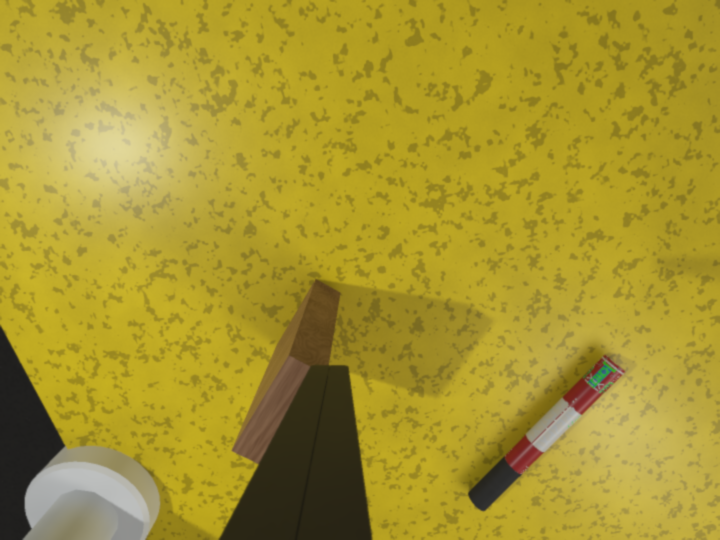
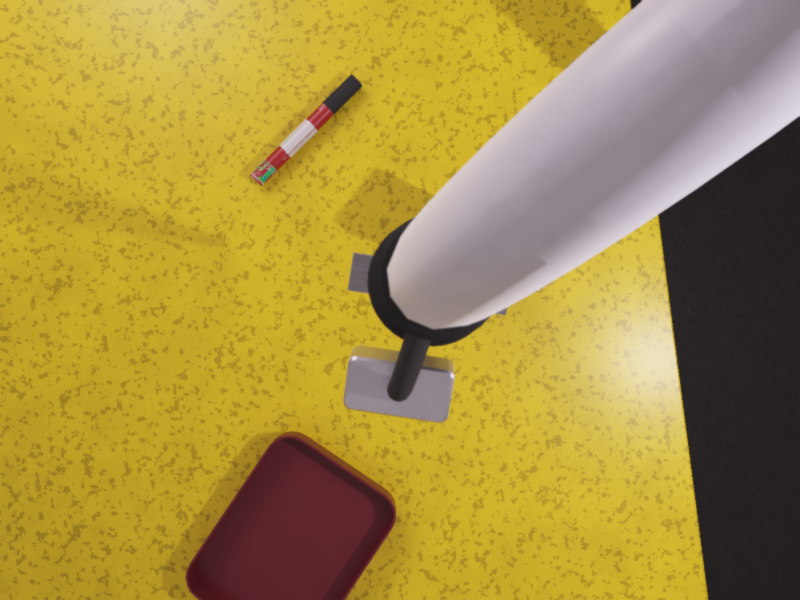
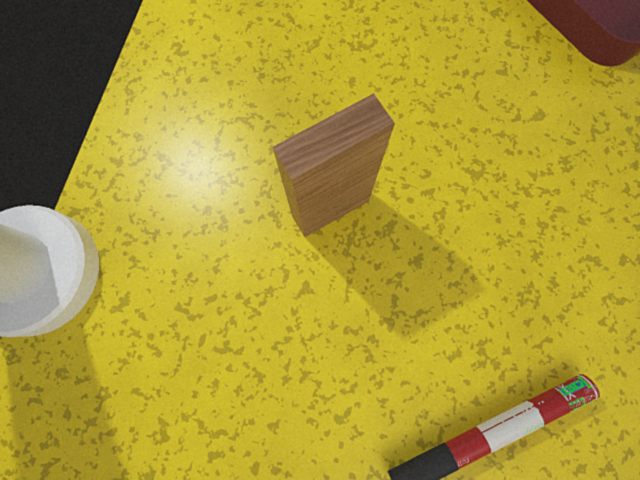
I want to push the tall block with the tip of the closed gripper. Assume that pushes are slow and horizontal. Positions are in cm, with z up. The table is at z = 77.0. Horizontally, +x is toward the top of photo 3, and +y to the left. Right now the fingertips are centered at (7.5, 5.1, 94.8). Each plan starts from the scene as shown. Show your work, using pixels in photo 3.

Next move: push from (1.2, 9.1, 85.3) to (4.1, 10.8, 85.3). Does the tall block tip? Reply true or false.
Center of mass: (331, 180)
Path: (362, 207) to (328, 154)
The push is 8.3 cm up, and the edge of the base is 0.9 cm past the center of mass.
Tipping takes table friction over about 0.1, and most tables have more.
Answer: true

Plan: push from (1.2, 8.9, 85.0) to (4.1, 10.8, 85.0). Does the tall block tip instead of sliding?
Center of mass: (331, 180)
Path: (364, 208) to (328, 158)
The push is 8.0 cm up, and the edge of the base is 0.9 cm past the center of mass.
Tipping takes table friction over about 0.1, and most tables have more.
Answer: Yes.
